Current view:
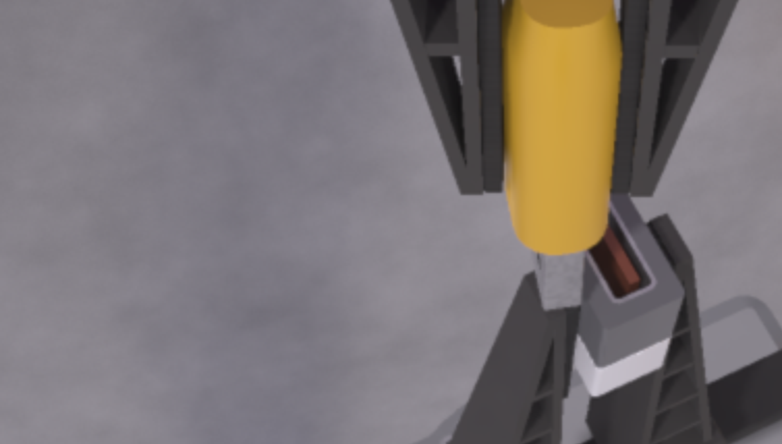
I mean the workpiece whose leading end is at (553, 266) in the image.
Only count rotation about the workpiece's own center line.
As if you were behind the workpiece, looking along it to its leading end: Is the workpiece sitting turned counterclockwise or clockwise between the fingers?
Counterclockwise

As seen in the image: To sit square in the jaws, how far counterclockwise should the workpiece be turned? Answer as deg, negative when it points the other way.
-11
